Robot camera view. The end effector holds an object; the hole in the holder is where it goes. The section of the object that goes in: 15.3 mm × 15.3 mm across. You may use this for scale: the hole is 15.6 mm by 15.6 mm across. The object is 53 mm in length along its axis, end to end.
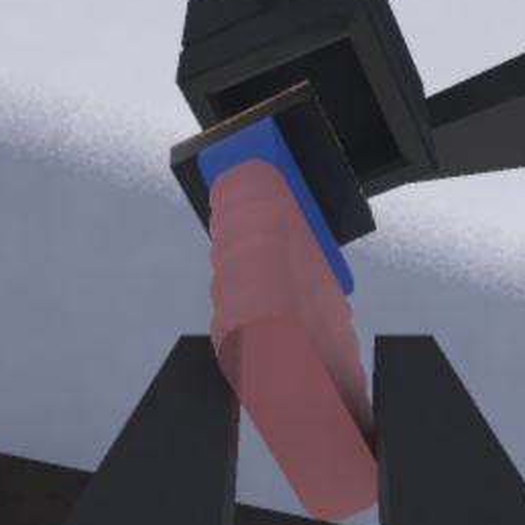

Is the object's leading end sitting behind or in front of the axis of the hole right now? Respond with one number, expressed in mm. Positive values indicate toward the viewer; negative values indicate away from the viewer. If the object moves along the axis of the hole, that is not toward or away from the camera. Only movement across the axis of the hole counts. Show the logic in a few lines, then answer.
Tip at [270, 164], hole at [310, 129]
Gap along the axis ≈ 6.0 mm
Pushed straight in, it lands at [271, 137]
Its miss has a component of 8.2 px away from the viewer
Scale that way ≈ 8.33 px/mm
Offset = 8.2 / 8.33 = 1.0 mm
So: -1.0
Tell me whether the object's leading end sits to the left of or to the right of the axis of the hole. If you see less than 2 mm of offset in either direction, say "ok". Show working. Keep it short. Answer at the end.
Tip at [270, 164], hole at [310, 129]
Gap along the axis ≈ 6.0 mm
Pushed straight in, it lands at [271, 137]
Its miss has a component of 38.9 px to the left
Scale that way ≈ 9.22 px/mm
Offset = 38.9 / 9.22 = 4.2 mm
So: Left
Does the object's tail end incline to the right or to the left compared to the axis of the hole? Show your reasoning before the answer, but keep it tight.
Tip at [270, 164]
50 mm back along its center line: [300, 399]
If it were straight, that would be at [262, 489]
The difference has a component of 38.4 px to the right
At about 13.56 px/mm, that's 38.4 / 13.56 = 2.8 mm
Its tail end leans asin(2.8 / 50) = 3° that way, so its tip points to the left
So: Right
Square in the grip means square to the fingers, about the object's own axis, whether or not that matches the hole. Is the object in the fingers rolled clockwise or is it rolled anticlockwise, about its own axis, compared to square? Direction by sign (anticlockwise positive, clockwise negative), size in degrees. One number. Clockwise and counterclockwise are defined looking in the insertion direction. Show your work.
Across its tip, its midline runs from [224, 186] to [317, 141]
Square in the fingers, that would run from [219, 165] to [322, 163]
So it's rolled about 26° anticlockwise
So: 26
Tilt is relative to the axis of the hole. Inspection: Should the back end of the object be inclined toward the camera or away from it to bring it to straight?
The back end should be inclined 9° away from the camera.
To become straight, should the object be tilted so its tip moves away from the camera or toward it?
It should be tilted so its tip moves toward the camera.
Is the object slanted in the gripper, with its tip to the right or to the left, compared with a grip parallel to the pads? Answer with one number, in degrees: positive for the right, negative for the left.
-4
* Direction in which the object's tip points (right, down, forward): [-0.06, -0.49, 0.87]
